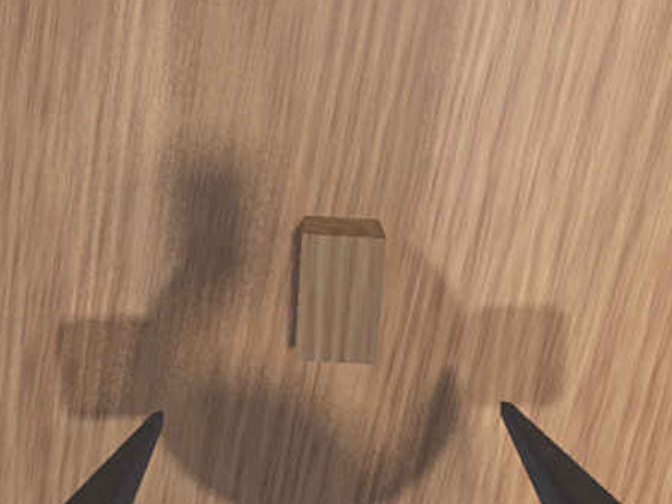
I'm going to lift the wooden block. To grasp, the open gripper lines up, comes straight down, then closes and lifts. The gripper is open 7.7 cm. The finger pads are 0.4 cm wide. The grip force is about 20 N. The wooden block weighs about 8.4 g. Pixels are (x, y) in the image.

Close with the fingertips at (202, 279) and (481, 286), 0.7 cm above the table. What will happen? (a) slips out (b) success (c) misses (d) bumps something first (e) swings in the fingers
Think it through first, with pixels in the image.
Way in: clear.
The fingers overlap it by 1.2 cm from their tips.
Width at the pads: 2.0 cm
Once gripped, the pads press on it head-on.
Weight: about 8.4 g
Center of mass: (339, 286), 0.0 cm horizontally from the middle of where it's gripped
The pads can hold that.
Answer: b
